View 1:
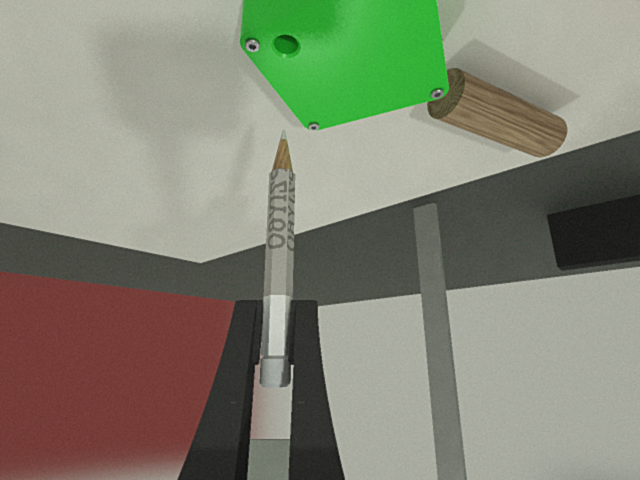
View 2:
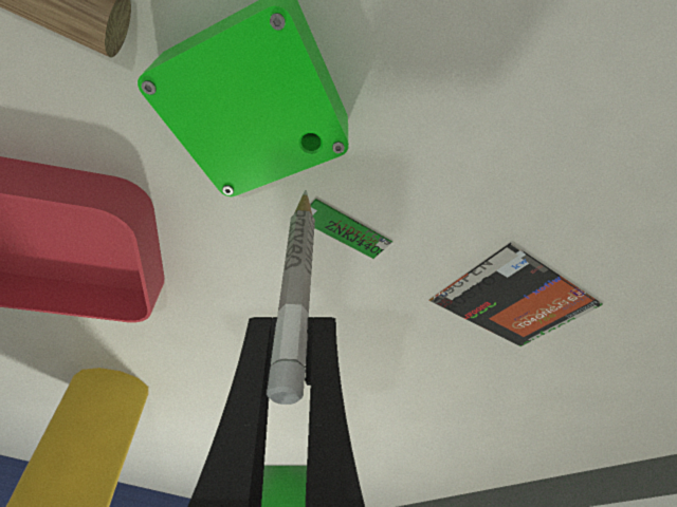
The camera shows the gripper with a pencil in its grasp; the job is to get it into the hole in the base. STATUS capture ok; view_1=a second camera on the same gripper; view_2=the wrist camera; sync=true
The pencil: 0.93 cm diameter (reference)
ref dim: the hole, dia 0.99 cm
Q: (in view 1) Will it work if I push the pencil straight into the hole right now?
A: Yes. It's lined up and straight, so guide it straight in.
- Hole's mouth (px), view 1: [286, 46]
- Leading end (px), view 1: [283, 130]
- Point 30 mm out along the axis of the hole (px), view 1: [284, 109]
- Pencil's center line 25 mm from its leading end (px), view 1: [281, 191]
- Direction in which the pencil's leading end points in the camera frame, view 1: [0.00, -0.95, 0.30]
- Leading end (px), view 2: [305, 190]
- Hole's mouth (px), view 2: [311, 143]
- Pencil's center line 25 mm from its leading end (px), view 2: [301, 230]
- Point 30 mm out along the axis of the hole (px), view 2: [307, 178]
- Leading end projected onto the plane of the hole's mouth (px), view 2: [310, 142]
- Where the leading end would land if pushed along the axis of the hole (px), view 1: [286, 47]
